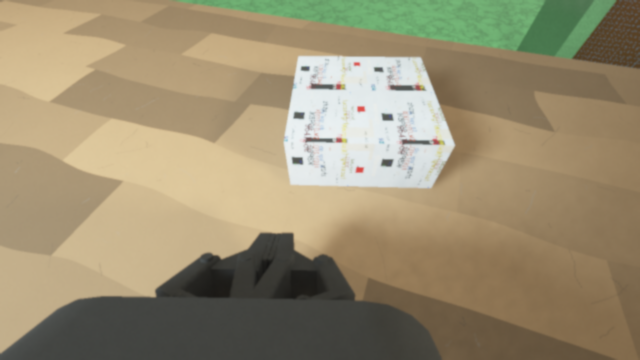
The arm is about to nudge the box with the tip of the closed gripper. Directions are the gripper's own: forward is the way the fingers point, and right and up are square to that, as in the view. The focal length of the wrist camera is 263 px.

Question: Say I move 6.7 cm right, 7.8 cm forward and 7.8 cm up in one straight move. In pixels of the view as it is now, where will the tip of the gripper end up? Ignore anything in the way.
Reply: [390, 90]

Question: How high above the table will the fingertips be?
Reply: 4.9 cm

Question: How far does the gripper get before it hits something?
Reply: About 7.5 cm
